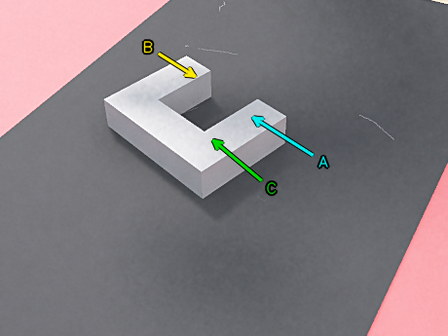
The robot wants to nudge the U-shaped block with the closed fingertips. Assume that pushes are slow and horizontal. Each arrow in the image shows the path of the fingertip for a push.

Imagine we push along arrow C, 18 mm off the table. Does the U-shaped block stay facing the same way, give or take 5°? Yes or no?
Yes
